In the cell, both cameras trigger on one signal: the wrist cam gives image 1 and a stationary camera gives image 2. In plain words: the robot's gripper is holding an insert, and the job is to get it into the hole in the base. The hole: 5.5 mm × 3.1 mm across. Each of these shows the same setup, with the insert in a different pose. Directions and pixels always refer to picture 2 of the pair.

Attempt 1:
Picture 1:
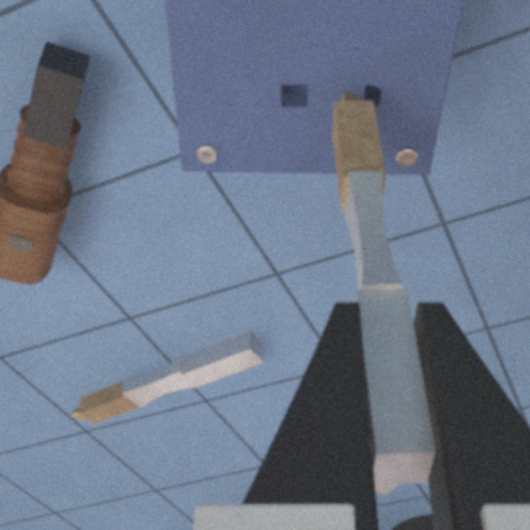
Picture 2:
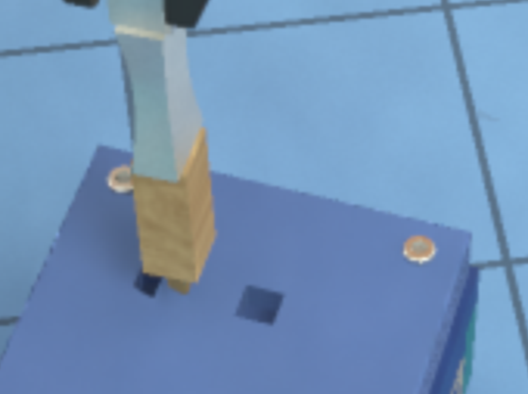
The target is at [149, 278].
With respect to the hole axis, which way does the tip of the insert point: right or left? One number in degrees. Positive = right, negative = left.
2
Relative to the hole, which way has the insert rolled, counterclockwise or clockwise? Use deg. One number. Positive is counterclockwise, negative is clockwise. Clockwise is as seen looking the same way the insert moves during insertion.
1
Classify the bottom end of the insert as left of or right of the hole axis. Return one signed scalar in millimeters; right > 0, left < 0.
4
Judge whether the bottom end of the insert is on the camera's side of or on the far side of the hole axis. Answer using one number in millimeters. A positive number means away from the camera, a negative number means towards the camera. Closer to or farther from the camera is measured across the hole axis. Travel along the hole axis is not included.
-1

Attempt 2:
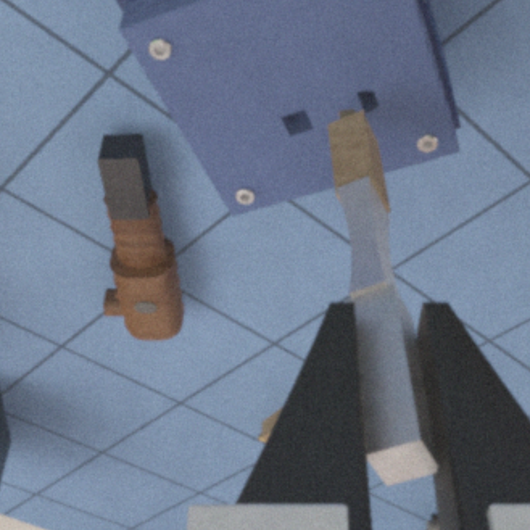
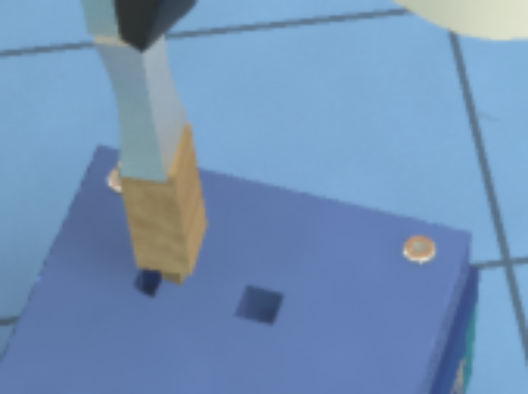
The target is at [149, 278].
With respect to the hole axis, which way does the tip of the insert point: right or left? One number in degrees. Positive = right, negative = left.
4
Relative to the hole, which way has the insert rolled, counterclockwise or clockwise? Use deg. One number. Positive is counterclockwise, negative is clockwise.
4
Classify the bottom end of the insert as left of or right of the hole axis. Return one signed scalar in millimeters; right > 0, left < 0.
3
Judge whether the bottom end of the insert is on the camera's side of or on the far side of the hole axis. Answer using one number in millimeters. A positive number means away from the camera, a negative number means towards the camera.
-2

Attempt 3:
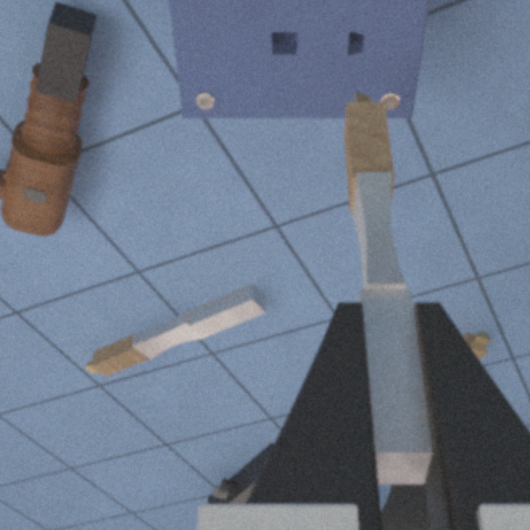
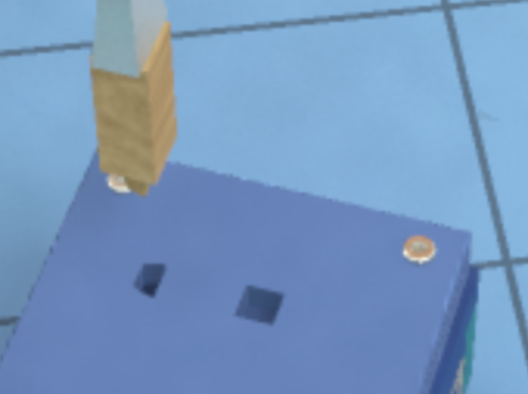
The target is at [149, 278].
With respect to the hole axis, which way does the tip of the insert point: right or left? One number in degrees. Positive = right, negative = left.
0
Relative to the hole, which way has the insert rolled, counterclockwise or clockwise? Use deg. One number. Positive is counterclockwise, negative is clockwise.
0
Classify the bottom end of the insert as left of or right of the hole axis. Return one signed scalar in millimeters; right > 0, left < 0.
0
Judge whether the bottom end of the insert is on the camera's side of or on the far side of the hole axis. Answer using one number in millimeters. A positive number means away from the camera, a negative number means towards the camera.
0

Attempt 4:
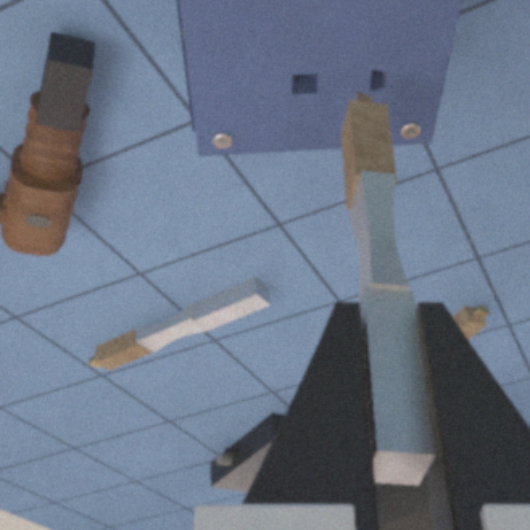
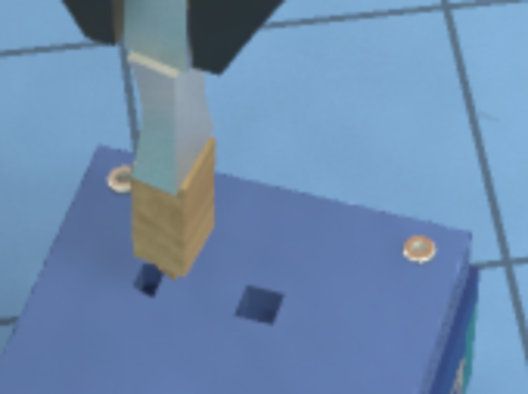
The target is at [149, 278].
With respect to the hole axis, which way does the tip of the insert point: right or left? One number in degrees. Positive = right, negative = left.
-2
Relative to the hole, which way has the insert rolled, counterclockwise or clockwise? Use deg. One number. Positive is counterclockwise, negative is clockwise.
-8
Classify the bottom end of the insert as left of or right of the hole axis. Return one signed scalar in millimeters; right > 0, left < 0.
3
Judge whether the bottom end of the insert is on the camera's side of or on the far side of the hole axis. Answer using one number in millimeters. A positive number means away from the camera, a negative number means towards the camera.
-5

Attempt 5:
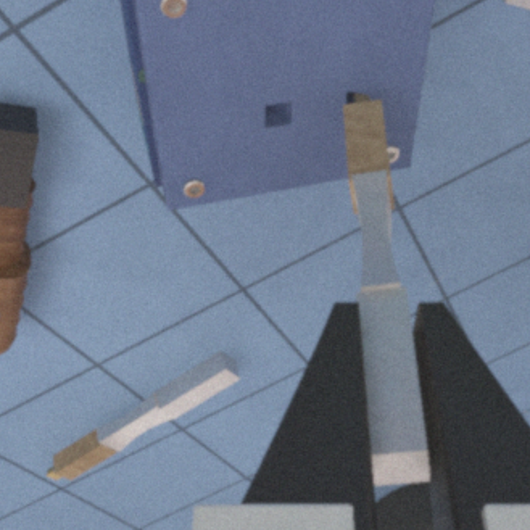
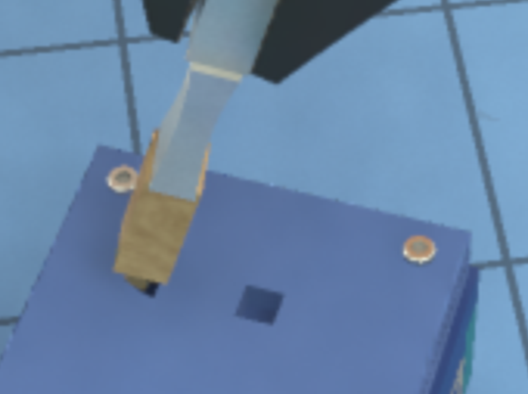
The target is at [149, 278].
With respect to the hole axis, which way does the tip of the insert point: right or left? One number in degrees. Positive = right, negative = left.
-14
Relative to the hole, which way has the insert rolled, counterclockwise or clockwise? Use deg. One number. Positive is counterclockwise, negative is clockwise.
10
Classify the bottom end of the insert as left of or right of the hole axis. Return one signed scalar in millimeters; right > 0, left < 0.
-1
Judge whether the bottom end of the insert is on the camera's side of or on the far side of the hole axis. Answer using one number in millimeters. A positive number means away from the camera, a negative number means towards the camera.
1

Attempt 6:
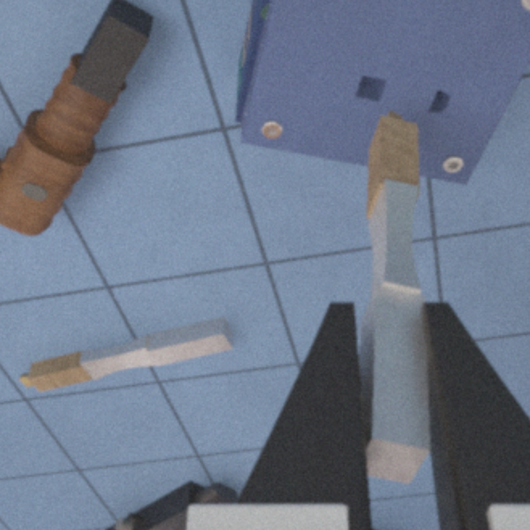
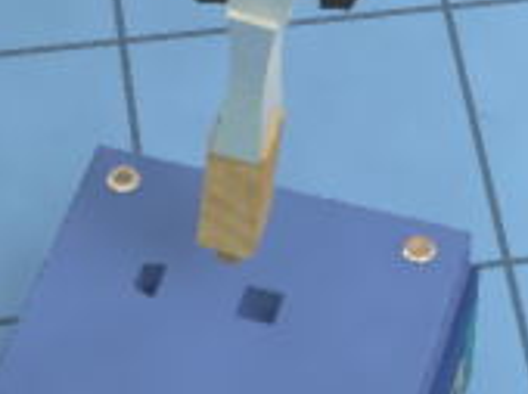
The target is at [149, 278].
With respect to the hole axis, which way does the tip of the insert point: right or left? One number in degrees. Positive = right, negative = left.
-6
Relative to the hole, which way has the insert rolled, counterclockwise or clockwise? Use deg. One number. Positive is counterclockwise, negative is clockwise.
1
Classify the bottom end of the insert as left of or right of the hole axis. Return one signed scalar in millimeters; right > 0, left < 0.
10
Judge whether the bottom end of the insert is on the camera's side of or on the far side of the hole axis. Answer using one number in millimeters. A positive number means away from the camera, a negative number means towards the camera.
-4
